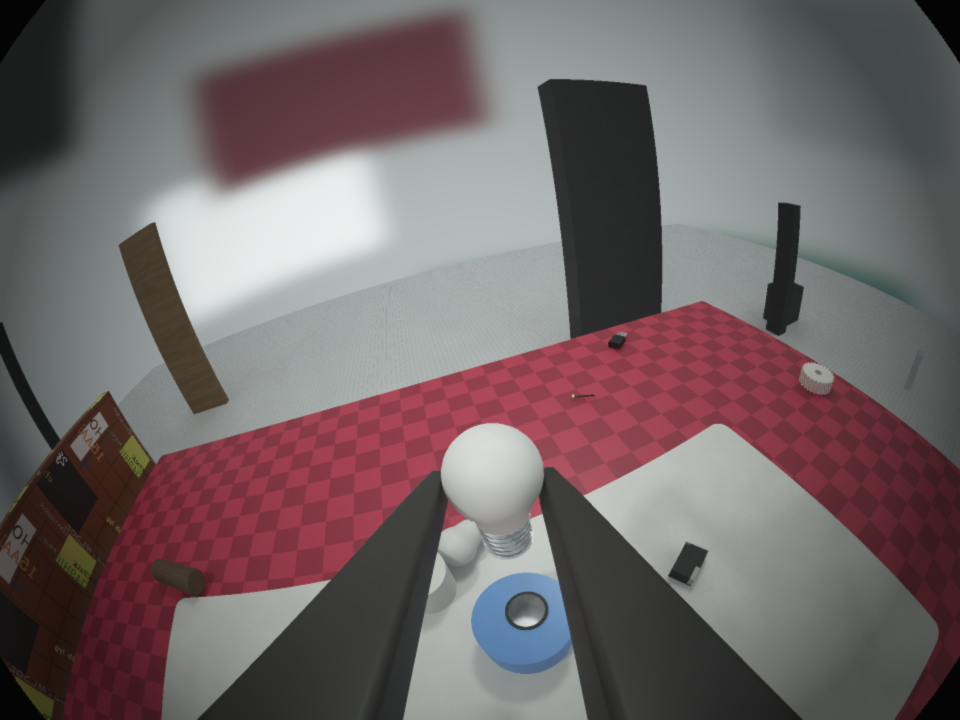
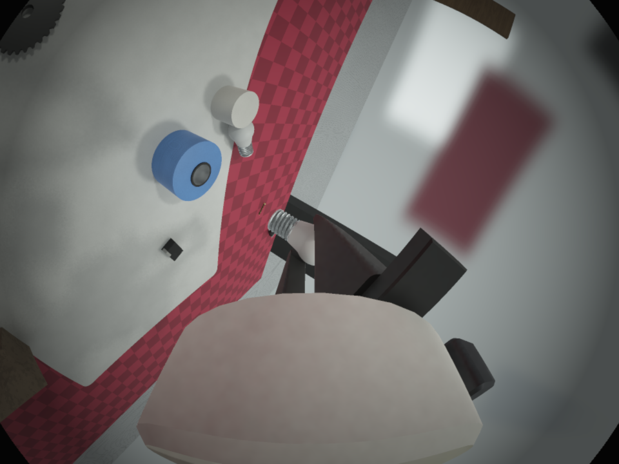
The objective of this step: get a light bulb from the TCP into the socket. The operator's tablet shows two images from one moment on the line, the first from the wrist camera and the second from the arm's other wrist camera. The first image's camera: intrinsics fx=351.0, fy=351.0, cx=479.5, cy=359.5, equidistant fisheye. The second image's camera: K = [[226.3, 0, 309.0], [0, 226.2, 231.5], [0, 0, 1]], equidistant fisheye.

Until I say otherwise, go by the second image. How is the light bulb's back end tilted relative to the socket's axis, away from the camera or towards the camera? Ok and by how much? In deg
0°
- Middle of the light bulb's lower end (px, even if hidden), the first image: x=508, y=539
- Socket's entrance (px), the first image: x=526, y=610
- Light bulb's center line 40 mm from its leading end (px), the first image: x=489, y=460
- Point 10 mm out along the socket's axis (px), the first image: x=524, y=603
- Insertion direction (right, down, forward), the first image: [0.18, 0.86, 0.48]
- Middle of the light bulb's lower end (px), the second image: x=274, y=219
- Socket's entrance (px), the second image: x=201, y=174
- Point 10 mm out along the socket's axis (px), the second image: x=209, y=179
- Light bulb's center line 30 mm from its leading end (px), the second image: x=311, y=241
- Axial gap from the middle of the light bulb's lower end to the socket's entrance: 75.4 mm
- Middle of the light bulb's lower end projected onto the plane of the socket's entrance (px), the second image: x=201, y=174
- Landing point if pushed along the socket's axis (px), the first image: x=526, y=609

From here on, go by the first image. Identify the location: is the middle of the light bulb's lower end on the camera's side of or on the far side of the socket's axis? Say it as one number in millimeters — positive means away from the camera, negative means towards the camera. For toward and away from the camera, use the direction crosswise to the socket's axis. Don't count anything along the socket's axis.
+0.2
